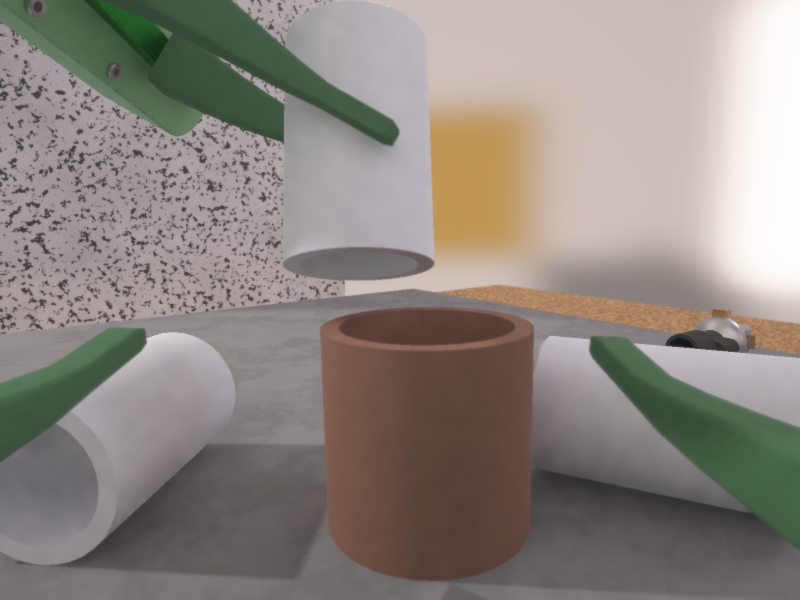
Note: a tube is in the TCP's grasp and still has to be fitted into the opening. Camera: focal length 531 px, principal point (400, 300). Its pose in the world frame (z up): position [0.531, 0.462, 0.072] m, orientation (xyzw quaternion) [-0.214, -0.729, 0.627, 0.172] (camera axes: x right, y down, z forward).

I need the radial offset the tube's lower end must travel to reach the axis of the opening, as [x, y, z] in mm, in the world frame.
[-7.0, 19.3, 0.0]
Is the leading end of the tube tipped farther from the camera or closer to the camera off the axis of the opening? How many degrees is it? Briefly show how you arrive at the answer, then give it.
If it were straight, the tube would be seen about 85° from end-on
It's seen about 103° from end-on
Its rear end leans 103 - 85 = 18° farther from the camera, so its leading end points closer to the camera
So: 18° closer
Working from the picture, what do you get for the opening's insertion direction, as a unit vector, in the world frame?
[0.00, 0.00, -1.00]
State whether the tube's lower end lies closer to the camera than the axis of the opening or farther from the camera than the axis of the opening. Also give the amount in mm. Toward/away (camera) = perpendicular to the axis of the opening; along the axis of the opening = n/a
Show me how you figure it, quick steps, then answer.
Leading end at (359, 266), opening at (426, 324)
Gap along the axis ≈ 12.7 mm
Pushed straight in, it lands at (360, 315)
Its miss has a component of 10.2 px farther from the camera
Scale that way ≈ 0.78 px/mm
Offset = 10.2 / 0.78 = 13.1 mm
So: 13.1 mm farther
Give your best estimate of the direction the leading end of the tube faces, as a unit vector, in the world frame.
[0.16, 0.26, -0.95]
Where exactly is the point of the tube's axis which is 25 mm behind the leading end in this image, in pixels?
(358, 172)
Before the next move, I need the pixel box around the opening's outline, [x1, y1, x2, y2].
[338, 309, 514, 345]
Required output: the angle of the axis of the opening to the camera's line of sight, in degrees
78
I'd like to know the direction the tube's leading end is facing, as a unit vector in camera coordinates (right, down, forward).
[0.02, 0.99, -0.16]
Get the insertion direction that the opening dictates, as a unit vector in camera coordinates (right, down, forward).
[0.02, 0.99, 0.15]
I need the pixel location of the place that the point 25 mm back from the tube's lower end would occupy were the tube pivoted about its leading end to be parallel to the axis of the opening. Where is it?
(356, 164)
